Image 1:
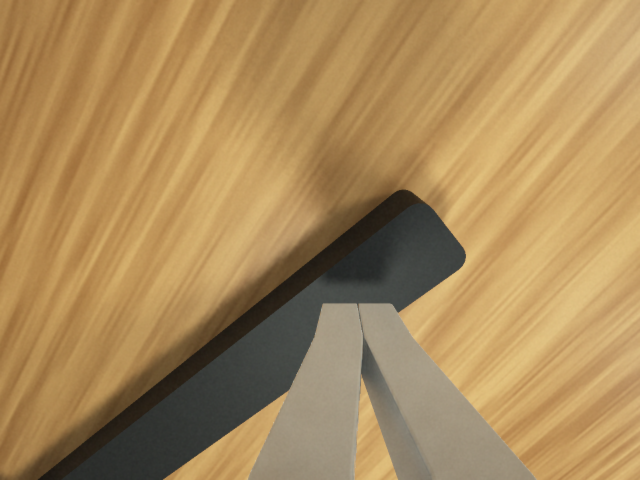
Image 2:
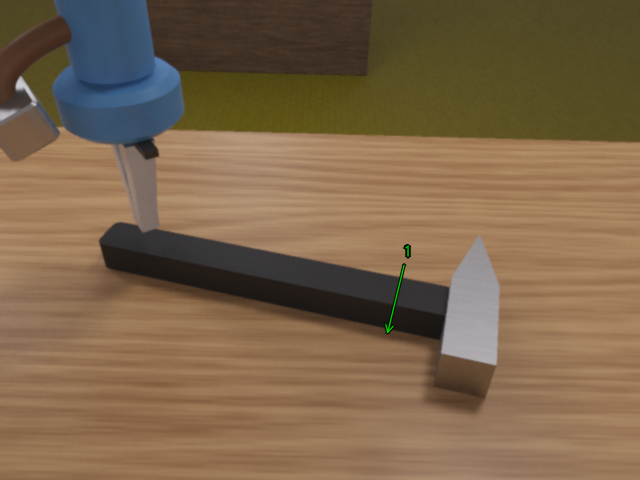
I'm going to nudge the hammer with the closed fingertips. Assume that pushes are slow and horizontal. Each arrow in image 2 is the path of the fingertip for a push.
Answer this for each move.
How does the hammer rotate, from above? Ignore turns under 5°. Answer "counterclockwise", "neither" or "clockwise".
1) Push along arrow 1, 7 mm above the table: counterclockwise
